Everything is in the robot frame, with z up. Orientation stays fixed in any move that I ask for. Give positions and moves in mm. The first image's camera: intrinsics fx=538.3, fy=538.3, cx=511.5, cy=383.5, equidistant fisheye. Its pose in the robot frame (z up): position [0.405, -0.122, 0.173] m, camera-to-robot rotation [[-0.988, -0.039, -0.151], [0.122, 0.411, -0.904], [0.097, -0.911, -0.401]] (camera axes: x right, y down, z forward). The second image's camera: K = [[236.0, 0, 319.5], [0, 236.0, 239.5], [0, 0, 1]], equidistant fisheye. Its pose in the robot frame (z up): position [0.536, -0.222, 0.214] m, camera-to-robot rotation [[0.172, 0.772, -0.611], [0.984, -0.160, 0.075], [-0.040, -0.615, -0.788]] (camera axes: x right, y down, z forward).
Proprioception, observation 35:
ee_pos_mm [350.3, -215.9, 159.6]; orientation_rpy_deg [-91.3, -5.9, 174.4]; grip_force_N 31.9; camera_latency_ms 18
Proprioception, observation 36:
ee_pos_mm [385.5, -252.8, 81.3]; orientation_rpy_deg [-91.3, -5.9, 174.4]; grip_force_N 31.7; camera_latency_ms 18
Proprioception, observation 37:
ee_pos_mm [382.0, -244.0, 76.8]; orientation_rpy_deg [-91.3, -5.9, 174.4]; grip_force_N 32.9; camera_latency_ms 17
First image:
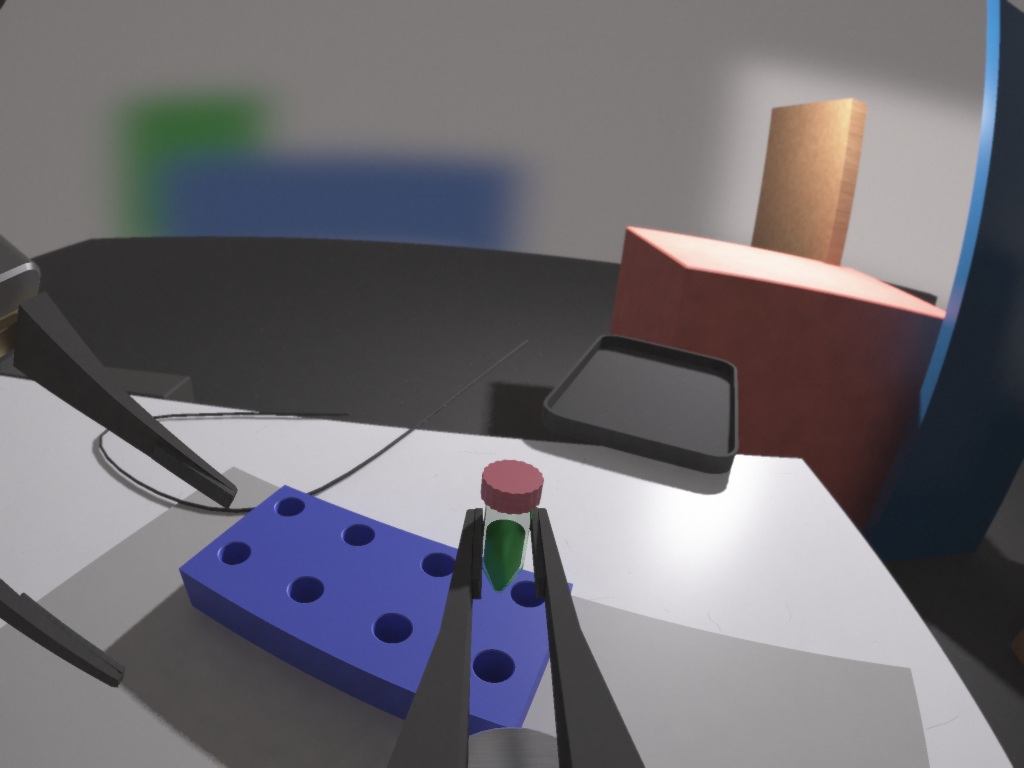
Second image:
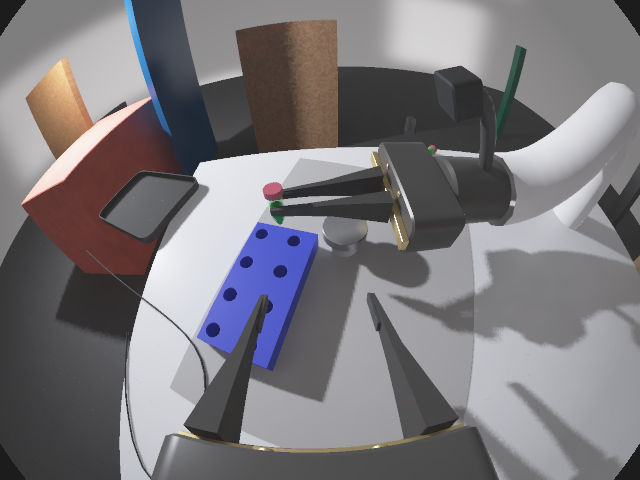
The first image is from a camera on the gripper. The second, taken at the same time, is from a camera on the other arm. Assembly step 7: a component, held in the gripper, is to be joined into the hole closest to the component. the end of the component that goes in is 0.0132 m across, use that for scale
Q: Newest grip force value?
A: 32.9 N
